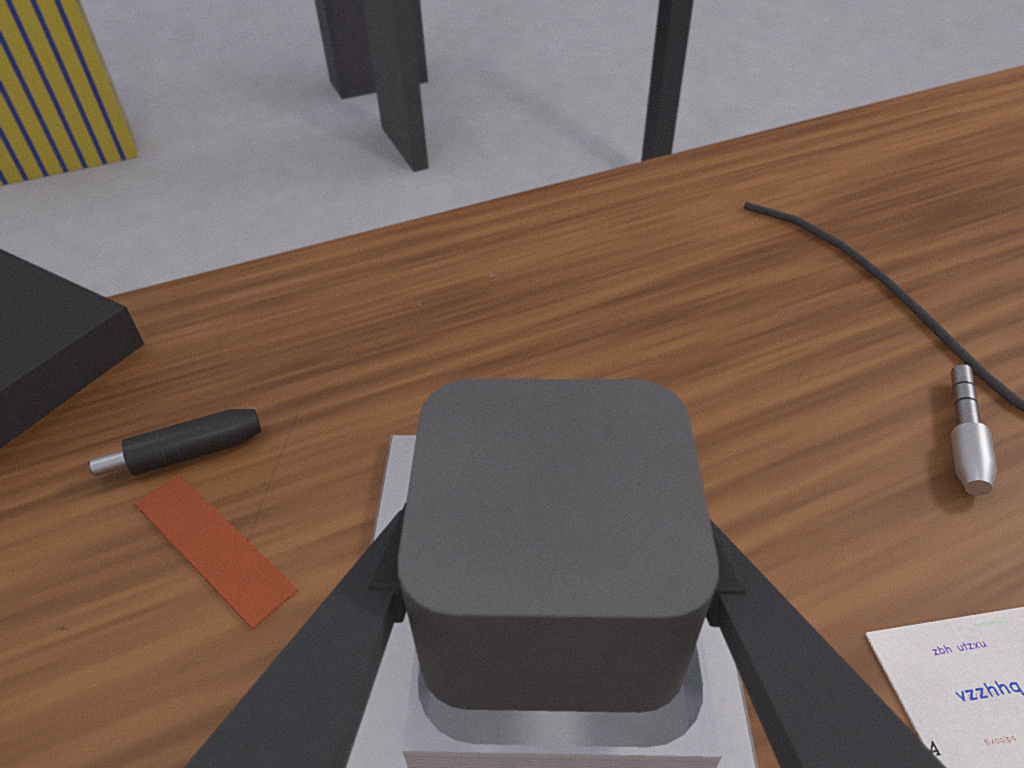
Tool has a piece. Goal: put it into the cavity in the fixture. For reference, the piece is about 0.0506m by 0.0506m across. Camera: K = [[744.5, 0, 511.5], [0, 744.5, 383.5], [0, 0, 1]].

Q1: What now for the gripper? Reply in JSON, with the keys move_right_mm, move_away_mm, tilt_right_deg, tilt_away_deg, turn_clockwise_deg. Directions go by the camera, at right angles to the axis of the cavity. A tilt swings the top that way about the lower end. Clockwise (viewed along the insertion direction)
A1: {"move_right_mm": 1.6, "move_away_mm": -1.0, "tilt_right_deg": 0, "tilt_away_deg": 0, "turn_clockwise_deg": 0}
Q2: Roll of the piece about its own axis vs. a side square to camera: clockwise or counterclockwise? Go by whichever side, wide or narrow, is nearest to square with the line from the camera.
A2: Counterclockwise
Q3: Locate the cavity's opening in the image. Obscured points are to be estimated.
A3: [557, 607]
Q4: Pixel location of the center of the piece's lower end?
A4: [551, 587]
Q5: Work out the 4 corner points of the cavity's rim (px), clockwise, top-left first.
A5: [438, 498], [673, 500], [713, 748], [410, 743]
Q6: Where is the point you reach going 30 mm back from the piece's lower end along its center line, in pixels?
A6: [554, 500]
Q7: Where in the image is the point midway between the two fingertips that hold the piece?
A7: [550, 518]
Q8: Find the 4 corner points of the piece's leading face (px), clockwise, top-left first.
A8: [440, 487], [659, 489], [692, 714], [414, 709]
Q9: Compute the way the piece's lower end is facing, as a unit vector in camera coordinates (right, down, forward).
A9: [0.02, 0.71, 0.70]
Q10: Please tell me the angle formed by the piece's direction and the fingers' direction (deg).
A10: 58°
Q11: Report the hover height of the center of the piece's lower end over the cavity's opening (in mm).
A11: 6 mm
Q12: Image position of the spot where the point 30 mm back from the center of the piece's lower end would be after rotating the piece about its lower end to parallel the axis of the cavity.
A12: [554, 500]
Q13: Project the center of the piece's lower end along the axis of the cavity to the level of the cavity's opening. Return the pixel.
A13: [550, 602]
